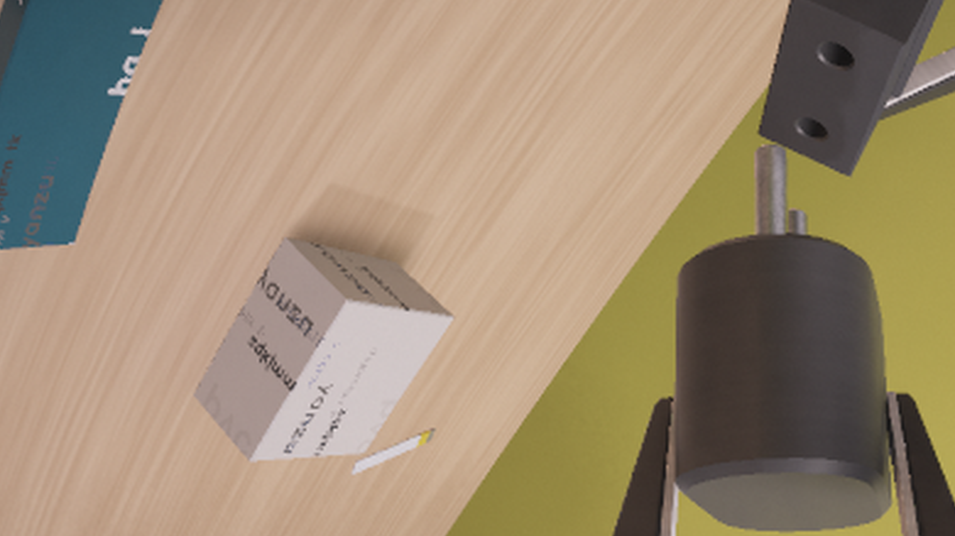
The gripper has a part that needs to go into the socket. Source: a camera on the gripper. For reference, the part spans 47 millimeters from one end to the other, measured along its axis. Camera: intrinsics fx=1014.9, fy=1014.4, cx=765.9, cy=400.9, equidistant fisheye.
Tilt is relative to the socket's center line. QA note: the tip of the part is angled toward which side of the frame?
Left
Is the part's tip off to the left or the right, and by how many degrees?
The left, 25°
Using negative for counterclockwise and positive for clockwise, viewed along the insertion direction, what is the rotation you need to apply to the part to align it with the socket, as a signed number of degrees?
+18°
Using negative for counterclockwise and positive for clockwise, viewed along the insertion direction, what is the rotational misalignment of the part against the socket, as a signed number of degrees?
-18°
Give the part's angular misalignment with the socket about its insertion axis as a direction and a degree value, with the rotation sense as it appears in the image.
anticlockwise 18 deg
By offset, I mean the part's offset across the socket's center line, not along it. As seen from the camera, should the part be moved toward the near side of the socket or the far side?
near
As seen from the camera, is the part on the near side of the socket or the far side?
far
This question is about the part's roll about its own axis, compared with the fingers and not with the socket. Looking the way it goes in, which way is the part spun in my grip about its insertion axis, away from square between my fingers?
Counterclockwise
